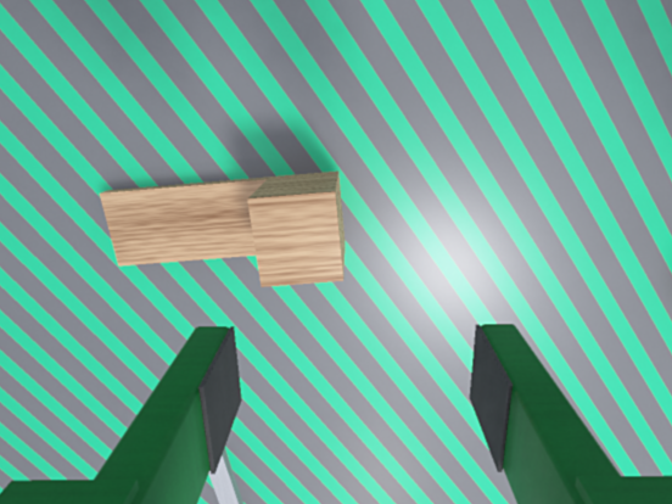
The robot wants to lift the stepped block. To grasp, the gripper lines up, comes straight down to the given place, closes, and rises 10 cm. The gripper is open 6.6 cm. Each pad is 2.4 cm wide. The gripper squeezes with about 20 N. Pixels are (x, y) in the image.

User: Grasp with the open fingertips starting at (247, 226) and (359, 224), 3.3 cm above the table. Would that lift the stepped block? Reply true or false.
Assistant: true
